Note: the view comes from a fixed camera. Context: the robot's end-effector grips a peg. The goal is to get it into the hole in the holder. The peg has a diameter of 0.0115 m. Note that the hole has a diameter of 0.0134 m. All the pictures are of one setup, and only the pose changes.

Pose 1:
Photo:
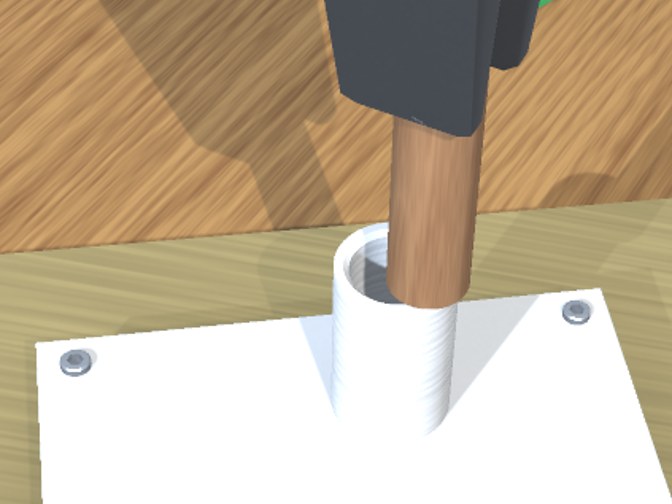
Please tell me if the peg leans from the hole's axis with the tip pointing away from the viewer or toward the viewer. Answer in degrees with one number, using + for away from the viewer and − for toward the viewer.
0
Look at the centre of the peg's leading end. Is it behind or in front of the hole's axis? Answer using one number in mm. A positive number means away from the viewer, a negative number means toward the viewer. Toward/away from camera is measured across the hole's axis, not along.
-3.5
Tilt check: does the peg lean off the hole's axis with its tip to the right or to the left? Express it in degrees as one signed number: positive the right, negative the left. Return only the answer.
0
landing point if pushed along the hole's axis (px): [427, 285]

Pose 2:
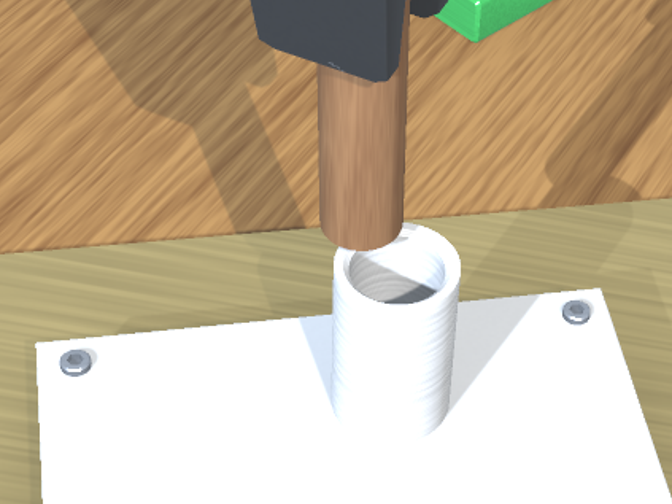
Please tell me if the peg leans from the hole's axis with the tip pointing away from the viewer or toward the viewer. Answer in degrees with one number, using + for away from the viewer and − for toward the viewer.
2
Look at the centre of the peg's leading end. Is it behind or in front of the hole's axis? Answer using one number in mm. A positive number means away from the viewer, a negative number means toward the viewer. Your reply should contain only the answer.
5.5
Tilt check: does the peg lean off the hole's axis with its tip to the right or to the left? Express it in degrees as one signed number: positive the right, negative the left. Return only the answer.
1
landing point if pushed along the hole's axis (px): [361, 236]

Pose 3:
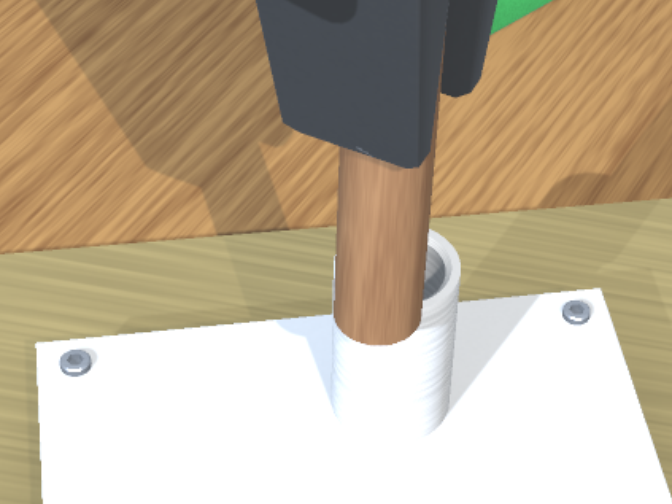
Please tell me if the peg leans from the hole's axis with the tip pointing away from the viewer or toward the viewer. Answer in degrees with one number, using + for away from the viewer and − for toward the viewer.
-1
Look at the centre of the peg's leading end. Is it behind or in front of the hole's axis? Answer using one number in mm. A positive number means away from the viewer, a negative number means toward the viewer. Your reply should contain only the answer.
-13.0
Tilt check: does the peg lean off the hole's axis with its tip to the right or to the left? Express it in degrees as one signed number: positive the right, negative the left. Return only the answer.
-1
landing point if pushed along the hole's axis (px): [376, 333]

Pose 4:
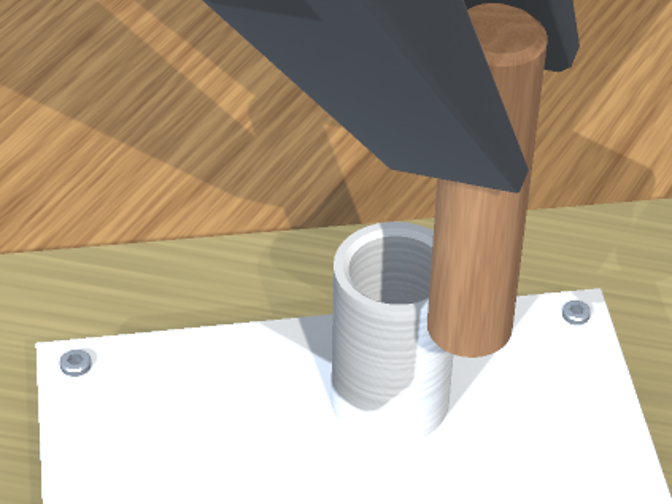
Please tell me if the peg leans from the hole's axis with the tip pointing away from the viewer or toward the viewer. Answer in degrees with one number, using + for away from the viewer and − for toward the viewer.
0
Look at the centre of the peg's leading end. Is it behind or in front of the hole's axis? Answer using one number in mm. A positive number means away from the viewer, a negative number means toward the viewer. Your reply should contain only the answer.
-11.6
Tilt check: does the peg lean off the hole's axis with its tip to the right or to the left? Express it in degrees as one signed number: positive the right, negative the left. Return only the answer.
0
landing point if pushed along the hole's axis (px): [469, 331]

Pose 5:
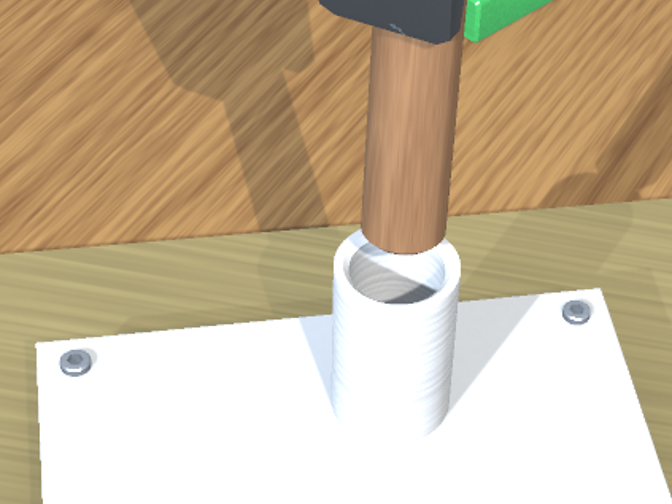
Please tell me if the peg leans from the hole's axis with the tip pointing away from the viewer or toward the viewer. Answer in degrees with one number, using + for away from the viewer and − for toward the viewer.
-8
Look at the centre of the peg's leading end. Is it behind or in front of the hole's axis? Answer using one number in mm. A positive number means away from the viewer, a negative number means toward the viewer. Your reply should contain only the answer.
-0.2
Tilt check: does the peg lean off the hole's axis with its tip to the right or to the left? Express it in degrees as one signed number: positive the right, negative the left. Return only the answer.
-1
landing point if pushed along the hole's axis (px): [401, 267]
